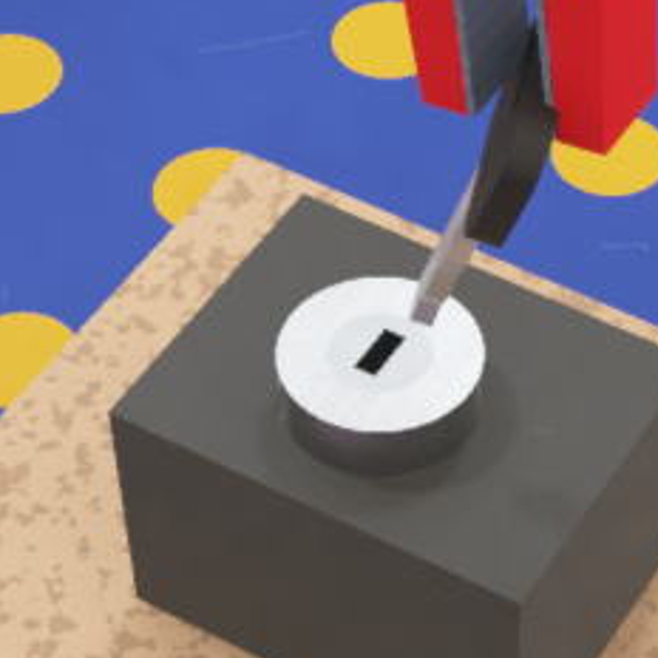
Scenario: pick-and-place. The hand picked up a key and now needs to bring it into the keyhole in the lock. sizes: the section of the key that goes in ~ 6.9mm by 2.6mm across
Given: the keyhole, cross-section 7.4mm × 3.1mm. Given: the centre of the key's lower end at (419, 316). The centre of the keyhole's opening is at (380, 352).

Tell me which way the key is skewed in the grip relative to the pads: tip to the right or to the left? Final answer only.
Left
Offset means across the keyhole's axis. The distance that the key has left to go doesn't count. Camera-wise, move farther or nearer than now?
Farther
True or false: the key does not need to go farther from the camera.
False
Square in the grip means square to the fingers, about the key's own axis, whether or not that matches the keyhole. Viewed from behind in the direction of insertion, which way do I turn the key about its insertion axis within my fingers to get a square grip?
Clockwise
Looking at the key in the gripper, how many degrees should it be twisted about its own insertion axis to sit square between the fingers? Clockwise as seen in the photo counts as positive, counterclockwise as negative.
18.0°
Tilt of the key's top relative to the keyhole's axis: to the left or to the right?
Right
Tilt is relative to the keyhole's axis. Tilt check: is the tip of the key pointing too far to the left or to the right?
left
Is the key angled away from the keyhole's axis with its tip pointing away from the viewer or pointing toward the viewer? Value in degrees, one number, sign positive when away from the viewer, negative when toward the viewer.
16.3
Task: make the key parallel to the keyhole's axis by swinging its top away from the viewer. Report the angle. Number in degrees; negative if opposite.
16.3
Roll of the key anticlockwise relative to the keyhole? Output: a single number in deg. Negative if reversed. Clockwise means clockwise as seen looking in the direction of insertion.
20.1
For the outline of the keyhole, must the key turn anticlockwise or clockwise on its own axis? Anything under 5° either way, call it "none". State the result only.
Clockwise
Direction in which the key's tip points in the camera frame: [-0.27, 0.39, 0.88]
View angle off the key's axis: 30.0°
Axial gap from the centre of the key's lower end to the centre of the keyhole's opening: 14.9 mm
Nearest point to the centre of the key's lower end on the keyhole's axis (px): (377, 266)
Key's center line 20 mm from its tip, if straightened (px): (418, 189)
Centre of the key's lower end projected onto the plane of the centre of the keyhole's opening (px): (421, 402)
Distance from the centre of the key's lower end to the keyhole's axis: 9.3 mm
